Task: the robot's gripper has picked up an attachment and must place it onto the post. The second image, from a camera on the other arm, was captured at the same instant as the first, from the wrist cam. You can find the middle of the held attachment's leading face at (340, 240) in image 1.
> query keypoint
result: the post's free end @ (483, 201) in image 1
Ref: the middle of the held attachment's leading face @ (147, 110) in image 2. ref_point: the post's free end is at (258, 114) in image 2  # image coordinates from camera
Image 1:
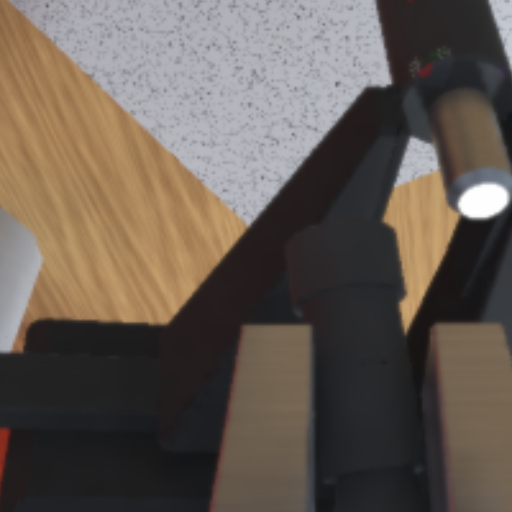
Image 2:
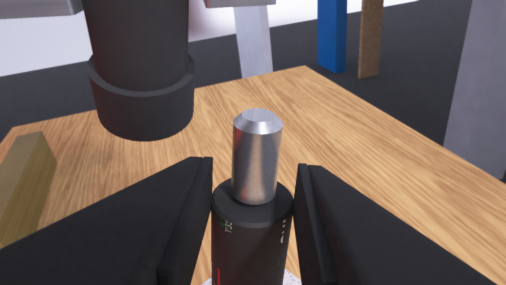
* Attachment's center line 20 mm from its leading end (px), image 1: (364, 400)
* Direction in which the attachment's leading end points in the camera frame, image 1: [-0.13, -0.92, 0.37]
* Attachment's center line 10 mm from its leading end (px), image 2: (142, 52)
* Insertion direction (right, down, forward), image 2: [-0.06, 0.88, 0.48]
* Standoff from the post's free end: 2 mm
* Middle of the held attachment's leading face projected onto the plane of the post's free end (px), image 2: (148, 124)
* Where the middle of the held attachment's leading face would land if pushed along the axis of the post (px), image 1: (338, 225)

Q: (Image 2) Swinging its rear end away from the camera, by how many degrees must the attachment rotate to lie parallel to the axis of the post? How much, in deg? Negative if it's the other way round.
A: +17

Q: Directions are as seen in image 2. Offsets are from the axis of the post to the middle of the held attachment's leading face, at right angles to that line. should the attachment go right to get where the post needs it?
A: yes

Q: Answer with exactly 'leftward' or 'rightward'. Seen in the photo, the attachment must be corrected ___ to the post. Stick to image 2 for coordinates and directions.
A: rightward

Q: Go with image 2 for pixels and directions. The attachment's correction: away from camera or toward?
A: Away from the camera.

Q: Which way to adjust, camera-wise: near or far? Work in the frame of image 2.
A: Far.

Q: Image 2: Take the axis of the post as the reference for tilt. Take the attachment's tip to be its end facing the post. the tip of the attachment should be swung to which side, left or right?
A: right

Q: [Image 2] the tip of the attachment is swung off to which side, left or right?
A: left
